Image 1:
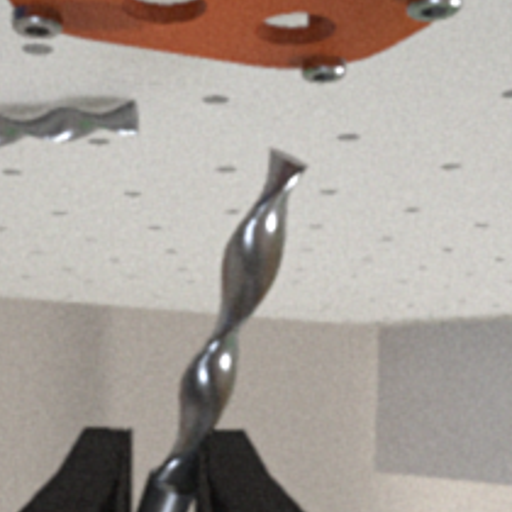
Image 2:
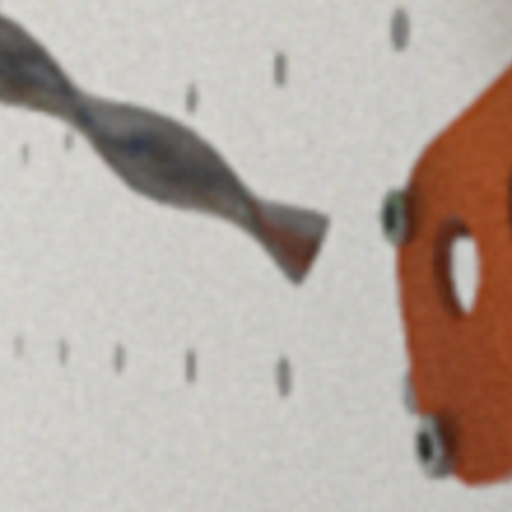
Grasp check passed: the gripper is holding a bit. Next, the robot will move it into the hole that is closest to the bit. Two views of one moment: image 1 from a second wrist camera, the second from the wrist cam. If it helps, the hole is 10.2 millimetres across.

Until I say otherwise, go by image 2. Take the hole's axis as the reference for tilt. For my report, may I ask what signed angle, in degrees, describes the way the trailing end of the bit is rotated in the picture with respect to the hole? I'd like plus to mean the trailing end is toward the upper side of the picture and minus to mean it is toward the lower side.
+29.4°

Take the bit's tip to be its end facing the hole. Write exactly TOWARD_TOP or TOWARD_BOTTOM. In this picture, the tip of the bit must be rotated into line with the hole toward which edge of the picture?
TOWARD_TOP

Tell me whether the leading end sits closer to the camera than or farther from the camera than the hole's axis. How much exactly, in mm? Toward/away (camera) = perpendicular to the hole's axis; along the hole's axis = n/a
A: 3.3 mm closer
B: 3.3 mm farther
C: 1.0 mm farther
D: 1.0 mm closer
C

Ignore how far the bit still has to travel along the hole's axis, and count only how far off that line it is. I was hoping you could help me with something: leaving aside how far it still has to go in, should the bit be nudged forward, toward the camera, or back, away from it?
forward

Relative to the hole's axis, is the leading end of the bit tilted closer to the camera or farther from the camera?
closer

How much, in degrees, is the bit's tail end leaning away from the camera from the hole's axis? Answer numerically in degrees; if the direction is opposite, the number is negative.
3.0

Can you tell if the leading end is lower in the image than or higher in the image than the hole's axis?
higher

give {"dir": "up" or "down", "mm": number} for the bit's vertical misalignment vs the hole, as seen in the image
{"dir": "up", "mm": 1.6}
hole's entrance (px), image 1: (295, 30)
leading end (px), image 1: (288, 157)
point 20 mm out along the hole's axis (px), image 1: (291, 192)
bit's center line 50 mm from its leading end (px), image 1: (175, 473)
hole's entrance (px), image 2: (454, 265)
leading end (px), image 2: (313, 251)
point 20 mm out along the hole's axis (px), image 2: (272, 269)
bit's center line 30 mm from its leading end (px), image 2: (59, 97)
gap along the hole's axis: 15.2 mm
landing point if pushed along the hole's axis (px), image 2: (449, 249)
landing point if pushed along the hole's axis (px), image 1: (291, 36)

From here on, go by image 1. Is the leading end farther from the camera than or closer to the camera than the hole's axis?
farther

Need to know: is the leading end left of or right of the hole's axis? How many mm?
left, 0.5 mm
